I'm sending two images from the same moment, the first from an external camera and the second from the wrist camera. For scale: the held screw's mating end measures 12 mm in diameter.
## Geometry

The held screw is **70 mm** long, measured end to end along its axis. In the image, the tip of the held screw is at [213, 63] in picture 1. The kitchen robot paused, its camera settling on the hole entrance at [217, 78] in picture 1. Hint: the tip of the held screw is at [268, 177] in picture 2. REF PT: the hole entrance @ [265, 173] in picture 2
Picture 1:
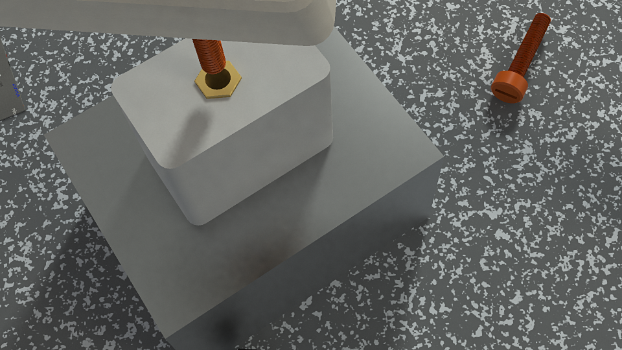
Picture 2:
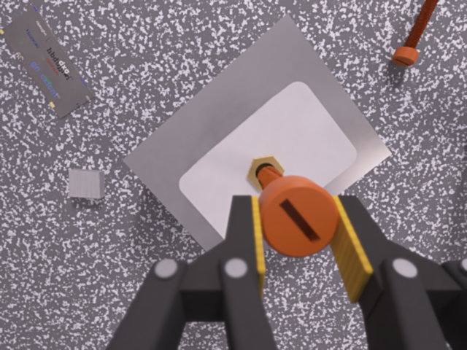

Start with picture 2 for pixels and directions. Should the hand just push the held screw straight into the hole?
Yes. It's lined up and straight, so guide it straight in.
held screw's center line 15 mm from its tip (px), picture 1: [208, 45]
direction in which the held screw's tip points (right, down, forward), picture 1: [0.05, 0.42, 0.91]
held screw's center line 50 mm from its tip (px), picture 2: [286, 202]
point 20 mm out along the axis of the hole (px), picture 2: [270, 179]
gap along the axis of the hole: 12.5 mm
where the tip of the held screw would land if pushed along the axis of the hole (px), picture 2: [265, 173]
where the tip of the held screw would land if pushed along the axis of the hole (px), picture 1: [217, 78]
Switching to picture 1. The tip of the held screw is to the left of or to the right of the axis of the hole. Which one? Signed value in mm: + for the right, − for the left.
0.0
